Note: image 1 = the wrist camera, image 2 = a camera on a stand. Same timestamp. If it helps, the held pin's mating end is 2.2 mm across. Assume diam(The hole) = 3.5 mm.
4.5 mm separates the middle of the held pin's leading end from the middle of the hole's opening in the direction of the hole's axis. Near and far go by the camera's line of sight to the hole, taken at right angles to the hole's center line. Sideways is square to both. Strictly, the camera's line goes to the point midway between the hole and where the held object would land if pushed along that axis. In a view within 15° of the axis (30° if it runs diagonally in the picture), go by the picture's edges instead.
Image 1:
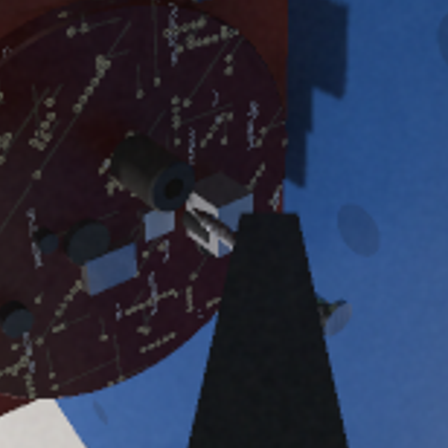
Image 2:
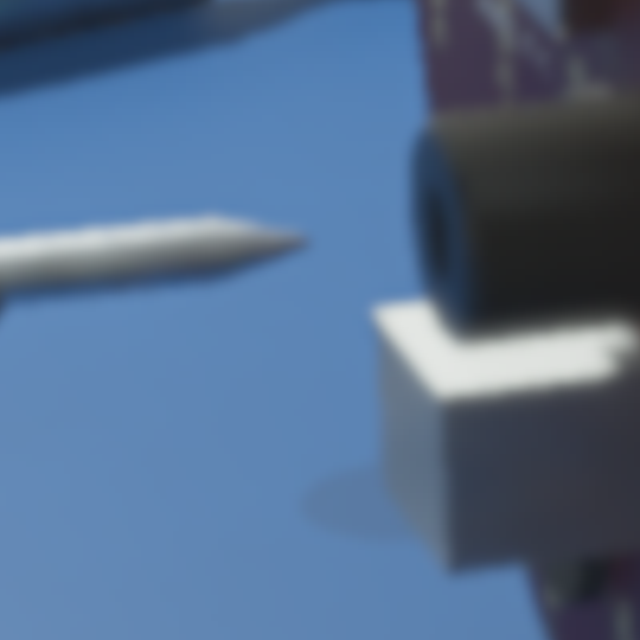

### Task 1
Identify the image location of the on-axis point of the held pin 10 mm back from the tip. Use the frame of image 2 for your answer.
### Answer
[35, 271]
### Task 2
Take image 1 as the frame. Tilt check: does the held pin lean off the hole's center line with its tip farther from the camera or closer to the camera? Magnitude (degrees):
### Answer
3 deg closer
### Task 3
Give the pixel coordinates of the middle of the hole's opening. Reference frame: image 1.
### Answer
[173, 188]
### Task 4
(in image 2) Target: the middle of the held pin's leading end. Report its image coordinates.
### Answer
[308, 241]
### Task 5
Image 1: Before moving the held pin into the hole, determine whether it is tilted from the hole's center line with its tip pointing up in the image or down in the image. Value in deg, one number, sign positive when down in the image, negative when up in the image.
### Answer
-2
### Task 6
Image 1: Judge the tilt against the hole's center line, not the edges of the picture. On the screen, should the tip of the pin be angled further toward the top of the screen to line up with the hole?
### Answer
No
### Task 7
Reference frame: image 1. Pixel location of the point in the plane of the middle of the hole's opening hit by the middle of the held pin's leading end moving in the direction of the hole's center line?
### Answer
[174, 194]
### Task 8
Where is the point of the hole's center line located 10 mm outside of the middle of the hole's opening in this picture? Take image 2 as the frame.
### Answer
[166, 268]
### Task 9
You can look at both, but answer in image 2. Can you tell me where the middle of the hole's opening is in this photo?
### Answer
[436, 234]
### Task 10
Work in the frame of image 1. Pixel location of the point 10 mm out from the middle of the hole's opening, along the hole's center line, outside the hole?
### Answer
[216, 219]
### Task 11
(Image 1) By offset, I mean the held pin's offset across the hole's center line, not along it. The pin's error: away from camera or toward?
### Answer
Away from the camera.
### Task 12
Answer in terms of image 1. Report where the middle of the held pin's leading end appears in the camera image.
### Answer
[192, 208]
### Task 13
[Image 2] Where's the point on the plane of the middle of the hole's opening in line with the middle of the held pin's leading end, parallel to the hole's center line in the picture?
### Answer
[428, 226]
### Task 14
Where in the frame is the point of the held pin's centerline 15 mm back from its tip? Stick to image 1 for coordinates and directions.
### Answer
[261, 262]
